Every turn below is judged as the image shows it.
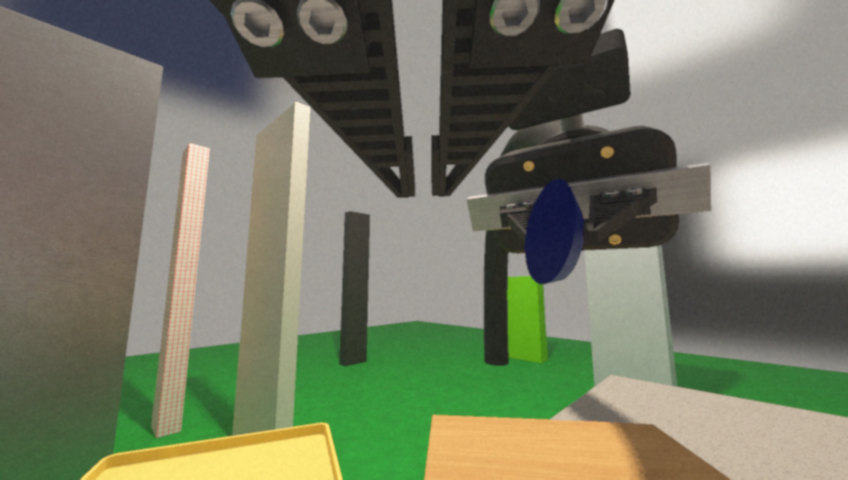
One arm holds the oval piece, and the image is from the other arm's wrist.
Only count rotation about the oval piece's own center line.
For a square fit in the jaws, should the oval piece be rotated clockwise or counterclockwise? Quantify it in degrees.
14° counterclockwise
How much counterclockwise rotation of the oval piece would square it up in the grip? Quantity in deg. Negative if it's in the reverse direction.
14
